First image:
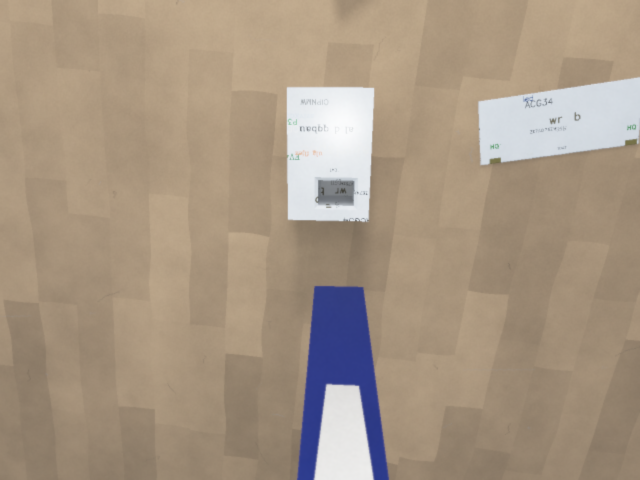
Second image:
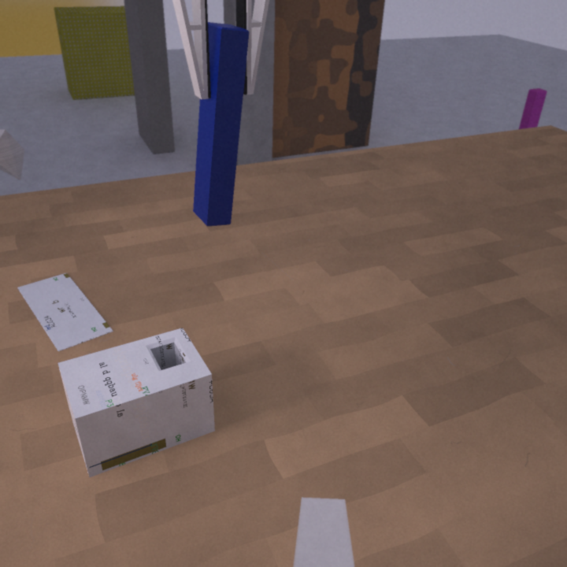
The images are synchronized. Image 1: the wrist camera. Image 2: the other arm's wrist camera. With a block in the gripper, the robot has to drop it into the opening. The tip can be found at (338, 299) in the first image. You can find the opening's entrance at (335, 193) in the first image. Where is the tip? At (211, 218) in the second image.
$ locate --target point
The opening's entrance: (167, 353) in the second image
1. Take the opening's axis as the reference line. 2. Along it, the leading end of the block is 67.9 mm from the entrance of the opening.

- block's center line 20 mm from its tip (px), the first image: (339, 333)
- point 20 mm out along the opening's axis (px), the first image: (335, 200)
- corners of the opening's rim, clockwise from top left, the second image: (149, 346), (173, 339), (186, 360), (161, 368)
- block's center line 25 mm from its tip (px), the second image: (215, 165)
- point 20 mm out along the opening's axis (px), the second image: (164, 321)
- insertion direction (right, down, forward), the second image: [-0.03, 0.84, 0.55]
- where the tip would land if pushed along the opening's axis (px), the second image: (216, 335)
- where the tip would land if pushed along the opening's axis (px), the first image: (339, 246)
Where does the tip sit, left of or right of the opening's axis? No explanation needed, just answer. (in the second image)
right
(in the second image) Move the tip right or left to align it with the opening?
left
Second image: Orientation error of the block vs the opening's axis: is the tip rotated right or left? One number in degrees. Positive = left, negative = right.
7
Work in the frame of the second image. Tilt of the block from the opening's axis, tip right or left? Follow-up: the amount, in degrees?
7° left
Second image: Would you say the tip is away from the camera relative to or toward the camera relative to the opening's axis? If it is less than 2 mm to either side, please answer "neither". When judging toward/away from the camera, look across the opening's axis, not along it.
away
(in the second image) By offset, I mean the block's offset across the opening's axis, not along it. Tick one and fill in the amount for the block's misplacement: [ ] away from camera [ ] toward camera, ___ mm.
Away from camera, 10.7 mm
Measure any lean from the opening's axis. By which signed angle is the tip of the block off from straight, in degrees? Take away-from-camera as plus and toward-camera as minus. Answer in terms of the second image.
-3°
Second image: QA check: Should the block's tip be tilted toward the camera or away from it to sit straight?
The tip should be tilted 3° away from the camera.
